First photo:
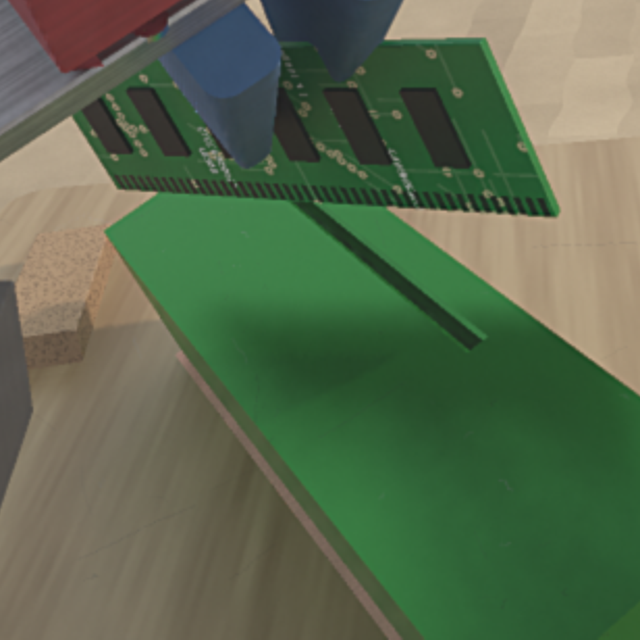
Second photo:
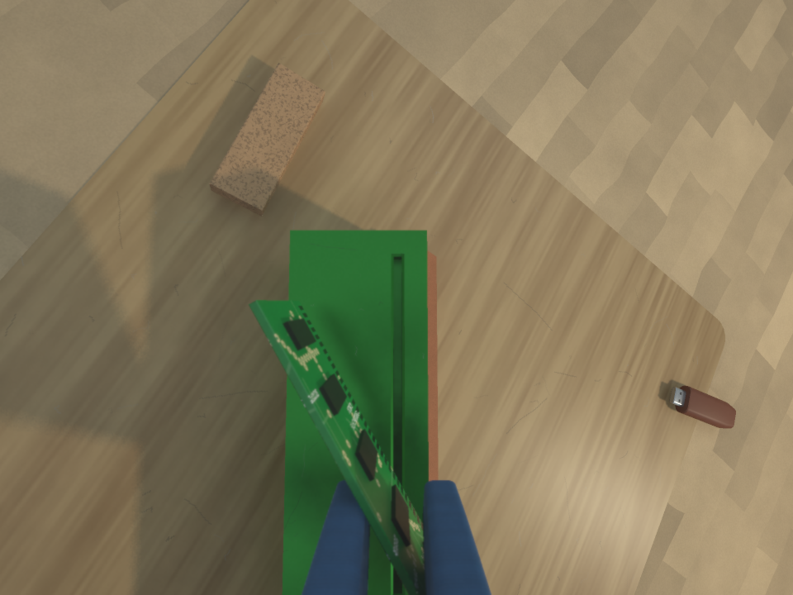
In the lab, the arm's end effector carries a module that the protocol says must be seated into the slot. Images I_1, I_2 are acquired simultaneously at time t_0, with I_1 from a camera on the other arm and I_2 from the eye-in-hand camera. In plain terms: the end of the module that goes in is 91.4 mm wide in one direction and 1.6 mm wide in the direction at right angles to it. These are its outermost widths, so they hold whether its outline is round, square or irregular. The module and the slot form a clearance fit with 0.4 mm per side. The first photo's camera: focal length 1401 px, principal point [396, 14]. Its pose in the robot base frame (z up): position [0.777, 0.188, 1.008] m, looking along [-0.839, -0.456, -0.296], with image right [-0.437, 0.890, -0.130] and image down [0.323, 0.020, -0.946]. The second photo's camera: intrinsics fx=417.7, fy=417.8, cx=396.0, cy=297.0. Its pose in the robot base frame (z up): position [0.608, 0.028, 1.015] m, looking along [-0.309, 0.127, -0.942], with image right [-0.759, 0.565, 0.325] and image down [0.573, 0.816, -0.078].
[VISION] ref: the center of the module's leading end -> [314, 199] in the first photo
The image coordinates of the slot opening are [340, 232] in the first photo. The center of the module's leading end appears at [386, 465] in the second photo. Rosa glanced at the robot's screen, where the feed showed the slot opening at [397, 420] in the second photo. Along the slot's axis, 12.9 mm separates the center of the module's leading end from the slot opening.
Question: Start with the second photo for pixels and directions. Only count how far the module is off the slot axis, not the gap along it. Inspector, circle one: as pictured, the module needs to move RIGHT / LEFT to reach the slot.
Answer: Right
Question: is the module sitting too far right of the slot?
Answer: no
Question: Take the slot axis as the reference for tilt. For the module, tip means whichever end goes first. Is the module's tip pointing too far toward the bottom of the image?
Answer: No
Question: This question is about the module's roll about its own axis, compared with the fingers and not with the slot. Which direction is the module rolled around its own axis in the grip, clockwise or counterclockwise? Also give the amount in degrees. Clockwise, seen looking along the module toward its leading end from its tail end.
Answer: 29.1° counterclockwise
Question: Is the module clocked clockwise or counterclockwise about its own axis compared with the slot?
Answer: Counterclockwise
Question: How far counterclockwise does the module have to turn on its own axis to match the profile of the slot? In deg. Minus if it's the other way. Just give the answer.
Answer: -29.1
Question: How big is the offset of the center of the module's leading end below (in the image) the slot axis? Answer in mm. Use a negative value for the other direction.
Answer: 8.1
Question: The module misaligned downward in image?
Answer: Yes
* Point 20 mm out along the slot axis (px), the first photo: [289, 141]
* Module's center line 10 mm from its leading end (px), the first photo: [288, 153]
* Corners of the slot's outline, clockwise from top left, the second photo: [393, 261], [402, 261], [402, 589], [393, 589]
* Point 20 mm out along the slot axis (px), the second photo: [398, 438]
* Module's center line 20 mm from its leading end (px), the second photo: [384, 504]
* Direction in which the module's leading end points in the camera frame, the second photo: [0.00, 0.01, 1.00]
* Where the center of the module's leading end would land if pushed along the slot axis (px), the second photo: [387, 450]
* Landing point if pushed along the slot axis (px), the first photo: [347, 258]
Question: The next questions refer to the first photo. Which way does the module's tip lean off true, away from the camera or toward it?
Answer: Away
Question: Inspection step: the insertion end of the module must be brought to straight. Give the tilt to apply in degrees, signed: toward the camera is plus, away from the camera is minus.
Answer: 4.0°
